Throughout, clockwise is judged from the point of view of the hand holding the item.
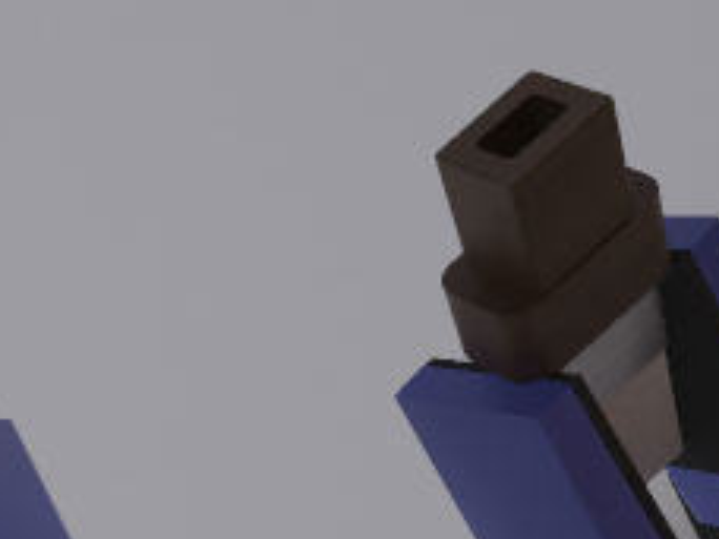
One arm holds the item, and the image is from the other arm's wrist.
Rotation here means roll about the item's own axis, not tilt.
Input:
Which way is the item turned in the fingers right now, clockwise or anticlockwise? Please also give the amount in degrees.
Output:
anticlockwise, 8.1 deg
